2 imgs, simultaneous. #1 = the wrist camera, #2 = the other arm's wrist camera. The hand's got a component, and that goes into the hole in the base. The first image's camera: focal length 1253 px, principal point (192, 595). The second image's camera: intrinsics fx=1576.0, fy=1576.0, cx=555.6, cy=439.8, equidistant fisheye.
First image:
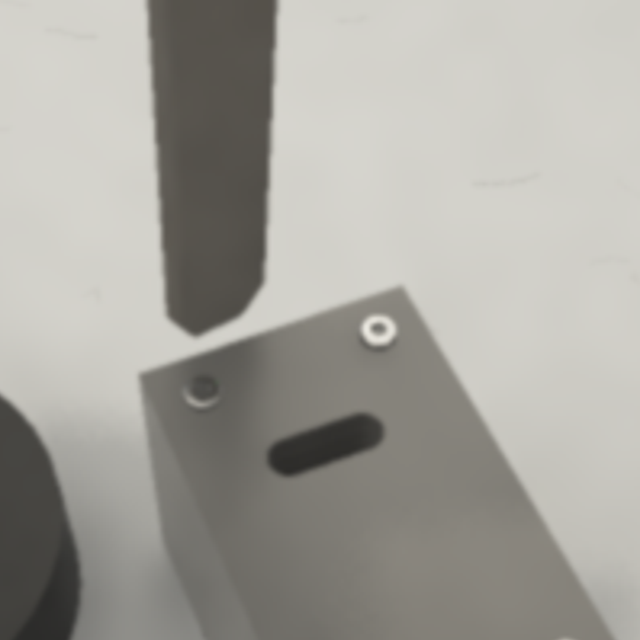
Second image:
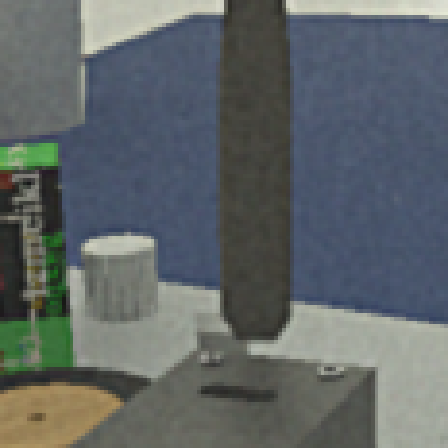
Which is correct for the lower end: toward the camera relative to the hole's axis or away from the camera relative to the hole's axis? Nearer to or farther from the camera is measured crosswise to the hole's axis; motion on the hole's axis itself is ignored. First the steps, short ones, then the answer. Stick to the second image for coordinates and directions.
The second image: lower end at (256, 339), hole at (238, 393)
The first image: lower end at (215, 319), hole at (325, 444)
Let g be the gap along the axis, d the offset away from the second image's camera, and s the offset to the right in the second image
s ≈ 3.3 mm
In the second image it looks 8.6 mm out along the axis: 0.93 g + 0.36 d = 8.6
In the first image it looks -12.9 mm across the axis (right is positive): -0.8 d + 0.6 s = -12.9
Solving: g = 2.0 mm, d = 18.6 mm
Final answer: Away

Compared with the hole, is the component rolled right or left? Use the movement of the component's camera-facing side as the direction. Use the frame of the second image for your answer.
Right

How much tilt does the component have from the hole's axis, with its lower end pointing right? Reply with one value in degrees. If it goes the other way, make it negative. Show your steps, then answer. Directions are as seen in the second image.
Lower end at (256, 339)
50 mm back along its center line: (254, 33)
If it were straight, that would be at (245, 32)
The difference has a component of 9.5 px right
At about 6.5 px/mm, that's 9.5 / 6.5 = 1.5 mm
Its rear end leans asin(1.5 / 50) = 2° that way, so its lower end points left
Final answer: -2

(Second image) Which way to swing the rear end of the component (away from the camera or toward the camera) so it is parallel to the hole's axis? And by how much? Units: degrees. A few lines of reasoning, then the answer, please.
If it were straight, the component would be seen about 71° from end-on
It's seen about 70° from end-on
Its rear end leans 71 - 70 = 1° toward the camera, so its lower end points away from the camera
Final answer: 1° away
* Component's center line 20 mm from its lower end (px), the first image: (214, 181)
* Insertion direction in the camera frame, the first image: [0.05, 0.45, 0.89]
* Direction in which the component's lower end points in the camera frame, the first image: [0.02, 0.46, 0.89]
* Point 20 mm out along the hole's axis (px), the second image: (231, 267)
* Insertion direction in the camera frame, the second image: [-0.02, 0.92, 0.40]
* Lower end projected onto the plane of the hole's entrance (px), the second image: (256, 350)
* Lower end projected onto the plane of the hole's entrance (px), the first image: (216, 331)

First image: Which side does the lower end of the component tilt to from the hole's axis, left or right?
Left

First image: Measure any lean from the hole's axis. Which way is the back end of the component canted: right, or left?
It's canted right.
